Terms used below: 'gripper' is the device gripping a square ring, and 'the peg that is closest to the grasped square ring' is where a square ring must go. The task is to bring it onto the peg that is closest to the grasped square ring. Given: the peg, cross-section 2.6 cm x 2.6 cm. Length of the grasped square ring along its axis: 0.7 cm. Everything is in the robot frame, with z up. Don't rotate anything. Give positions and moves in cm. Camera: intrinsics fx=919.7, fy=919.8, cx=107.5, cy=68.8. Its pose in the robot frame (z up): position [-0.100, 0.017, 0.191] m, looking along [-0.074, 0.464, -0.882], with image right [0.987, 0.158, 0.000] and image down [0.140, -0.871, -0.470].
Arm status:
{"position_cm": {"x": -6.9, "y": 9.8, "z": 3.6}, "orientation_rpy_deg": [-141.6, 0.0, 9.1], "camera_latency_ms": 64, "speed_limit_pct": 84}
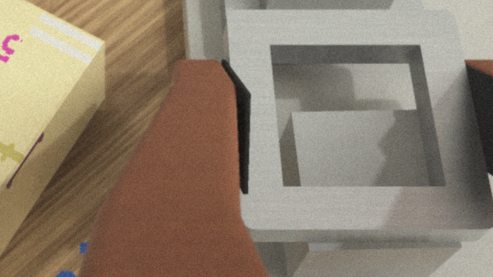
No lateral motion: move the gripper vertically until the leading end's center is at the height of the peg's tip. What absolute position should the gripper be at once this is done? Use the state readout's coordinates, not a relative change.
{"x": -6.9, "y": 9.8, "z": 3.6}
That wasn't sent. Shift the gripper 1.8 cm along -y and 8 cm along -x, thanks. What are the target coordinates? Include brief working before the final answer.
Now at {"x": -6.9, "y": 9.8, "z": 3.6}
Move by {"x": -8.0, "y": -1.8, "z": 0.0}
x: -6.9 - 8.0 = -14.9
y: 9.8 - 1.8 = 8.0
z: 3.6 + 0.0 = 3.6
So: {"x": -14.9, "y": 8.0, "z": 3.6}
